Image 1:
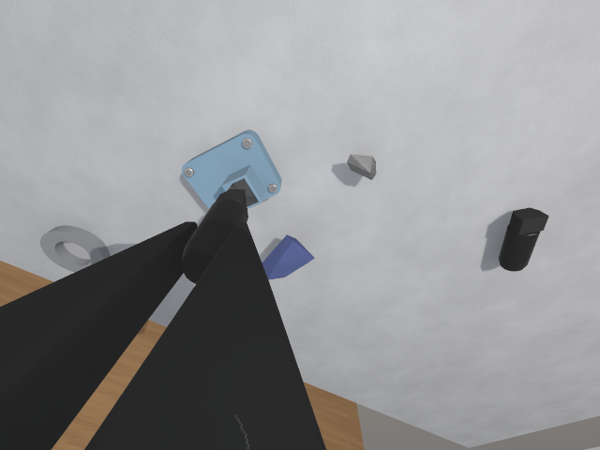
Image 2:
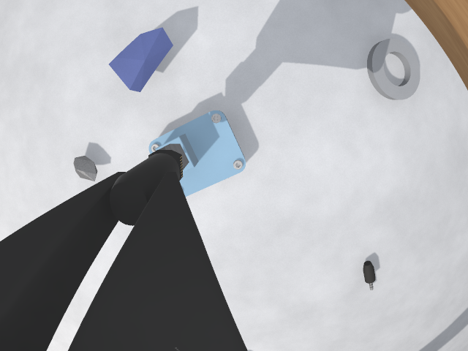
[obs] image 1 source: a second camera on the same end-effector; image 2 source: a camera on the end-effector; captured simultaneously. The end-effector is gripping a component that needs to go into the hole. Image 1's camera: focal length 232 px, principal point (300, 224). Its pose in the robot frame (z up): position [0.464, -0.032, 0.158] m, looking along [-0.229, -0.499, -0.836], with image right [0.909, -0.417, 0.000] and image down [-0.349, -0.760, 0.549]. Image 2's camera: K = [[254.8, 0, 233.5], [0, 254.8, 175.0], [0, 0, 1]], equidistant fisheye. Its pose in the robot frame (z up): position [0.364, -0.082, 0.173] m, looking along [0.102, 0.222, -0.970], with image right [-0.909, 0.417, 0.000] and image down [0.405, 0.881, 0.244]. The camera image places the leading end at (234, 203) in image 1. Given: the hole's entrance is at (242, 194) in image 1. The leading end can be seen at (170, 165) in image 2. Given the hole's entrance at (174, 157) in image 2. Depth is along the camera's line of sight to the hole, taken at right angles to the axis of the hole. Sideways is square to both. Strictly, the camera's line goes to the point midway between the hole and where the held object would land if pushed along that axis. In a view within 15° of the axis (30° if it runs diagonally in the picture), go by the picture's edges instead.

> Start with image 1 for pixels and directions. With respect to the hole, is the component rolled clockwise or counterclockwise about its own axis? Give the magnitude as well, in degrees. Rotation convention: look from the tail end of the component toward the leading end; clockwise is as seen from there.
24.7° clockwise

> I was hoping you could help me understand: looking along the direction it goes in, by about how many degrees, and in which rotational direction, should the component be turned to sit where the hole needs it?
24.7° counterclockwise

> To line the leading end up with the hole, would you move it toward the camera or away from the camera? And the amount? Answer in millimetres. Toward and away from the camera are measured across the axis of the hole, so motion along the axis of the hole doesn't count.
0.8 mm away

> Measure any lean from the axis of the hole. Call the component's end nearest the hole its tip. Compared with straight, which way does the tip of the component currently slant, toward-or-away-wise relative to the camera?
Away from the camera

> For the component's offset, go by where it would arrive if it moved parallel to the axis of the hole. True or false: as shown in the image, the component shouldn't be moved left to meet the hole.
True

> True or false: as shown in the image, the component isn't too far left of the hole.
False
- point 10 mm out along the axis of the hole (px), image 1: (238, 202)
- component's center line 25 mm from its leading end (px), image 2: (155, 179)
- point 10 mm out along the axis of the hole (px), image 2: (170, 161)
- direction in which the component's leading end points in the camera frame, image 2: [0.03, -0.28, 0.96]
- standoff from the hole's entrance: 14.4 mm
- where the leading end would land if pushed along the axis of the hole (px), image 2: (176, 160)
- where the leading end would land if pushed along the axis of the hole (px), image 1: (240, 192)
